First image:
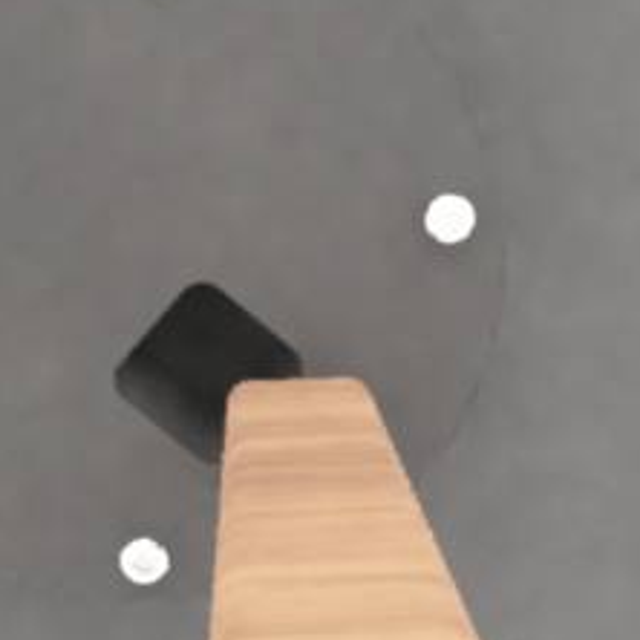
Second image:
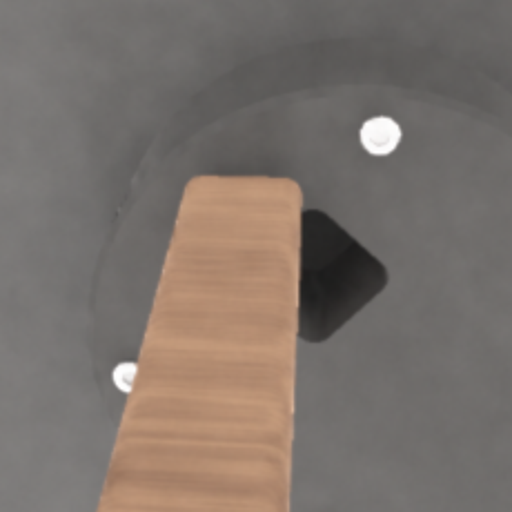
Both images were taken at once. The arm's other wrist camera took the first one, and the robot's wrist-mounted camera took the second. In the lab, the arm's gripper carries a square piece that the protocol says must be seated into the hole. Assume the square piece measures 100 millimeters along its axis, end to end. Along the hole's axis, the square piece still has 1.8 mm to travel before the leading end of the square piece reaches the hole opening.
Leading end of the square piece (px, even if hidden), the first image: (300, 446)
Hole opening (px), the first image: (208, 374)
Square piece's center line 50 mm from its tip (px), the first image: (318, 565)
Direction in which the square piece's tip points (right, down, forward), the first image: [-0.08, -0.15, 0.99]
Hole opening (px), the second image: (313, 278)
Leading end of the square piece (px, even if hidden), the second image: (243, 226)
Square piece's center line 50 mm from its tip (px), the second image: (217, 403)
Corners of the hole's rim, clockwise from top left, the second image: (231, 279), (312, 200), (397, 276), (314, 350)
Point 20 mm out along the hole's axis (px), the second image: (313, 332)
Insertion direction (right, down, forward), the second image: [0.10, -0.42, 0.90]
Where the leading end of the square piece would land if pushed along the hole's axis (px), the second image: (244, 222)
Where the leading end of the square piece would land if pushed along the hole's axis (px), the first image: (299, 442)
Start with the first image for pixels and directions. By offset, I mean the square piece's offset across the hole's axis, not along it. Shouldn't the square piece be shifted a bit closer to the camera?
Yes
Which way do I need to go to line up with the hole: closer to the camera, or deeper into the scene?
Closer to the camera.
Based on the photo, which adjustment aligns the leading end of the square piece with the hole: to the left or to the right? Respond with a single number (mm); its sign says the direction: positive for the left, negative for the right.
12
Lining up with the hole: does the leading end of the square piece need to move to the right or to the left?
Left
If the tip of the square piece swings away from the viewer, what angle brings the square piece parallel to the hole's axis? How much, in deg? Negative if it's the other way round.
-5
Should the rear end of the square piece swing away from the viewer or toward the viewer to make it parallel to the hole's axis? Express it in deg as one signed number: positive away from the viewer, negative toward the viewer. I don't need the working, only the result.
5
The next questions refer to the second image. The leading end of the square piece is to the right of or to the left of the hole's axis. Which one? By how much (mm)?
Left, 13 mm
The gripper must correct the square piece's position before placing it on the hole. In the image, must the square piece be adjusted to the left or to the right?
To the right
